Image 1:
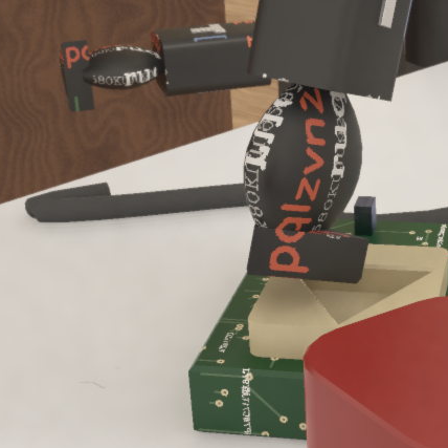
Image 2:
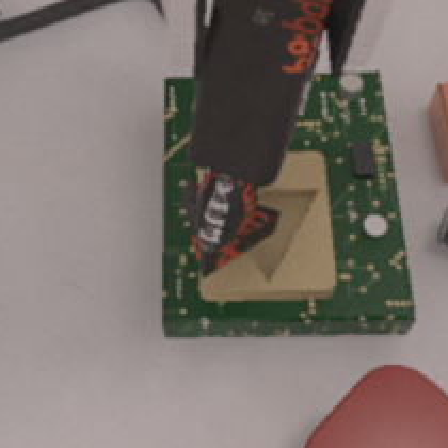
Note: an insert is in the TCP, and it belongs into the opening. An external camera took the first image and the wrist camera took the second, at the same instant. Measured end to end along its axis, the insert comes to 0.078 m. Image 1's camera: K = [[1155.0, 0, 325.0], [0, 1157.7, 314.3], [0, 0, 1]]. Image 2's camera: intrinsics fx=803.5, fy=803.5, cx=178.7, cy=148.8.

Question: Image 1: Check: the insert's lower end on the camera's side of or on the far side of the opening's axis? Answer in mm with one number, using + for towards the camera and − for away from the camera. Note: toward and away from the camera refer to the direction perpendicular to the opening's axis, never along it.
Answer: 6

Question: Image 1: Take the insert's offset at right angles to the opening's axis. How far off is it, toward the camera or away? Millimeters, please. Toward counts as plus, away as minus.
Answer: +6 mm
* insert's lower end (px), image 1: (285, 270)
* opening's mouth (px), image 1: (353, 282)

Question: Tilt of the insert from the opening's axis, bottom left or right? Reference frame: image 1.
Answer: left
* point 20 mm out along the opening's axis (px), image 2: (266, 186)
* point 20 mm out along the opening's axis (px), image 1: (352, 192)

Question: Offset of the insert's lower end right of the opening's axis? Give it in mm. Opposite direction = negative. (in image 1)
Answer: -14

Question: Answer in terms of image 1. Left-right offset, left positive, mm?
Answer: 14 mm
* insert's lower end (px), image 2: (219, 238)
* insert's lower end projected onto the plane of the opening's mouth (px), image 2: (219, 247)
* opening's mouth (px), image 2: (264, 218)
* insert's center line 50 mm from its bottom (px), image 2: (252, 96)
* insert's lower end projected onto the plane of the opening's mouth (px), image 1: (287, 296)

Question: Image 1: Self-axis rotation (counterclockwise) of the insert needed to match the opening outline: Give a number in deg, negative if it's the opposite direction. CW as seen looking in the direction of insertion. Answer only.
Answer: 20
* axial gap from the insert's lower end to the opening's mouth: 6 mm

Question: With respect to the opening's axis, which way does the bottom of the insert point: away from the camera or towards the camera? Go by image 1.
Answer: towards

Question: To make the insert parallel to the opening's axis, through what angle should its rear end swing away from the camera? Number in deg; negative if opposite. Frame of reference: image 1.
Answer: -15
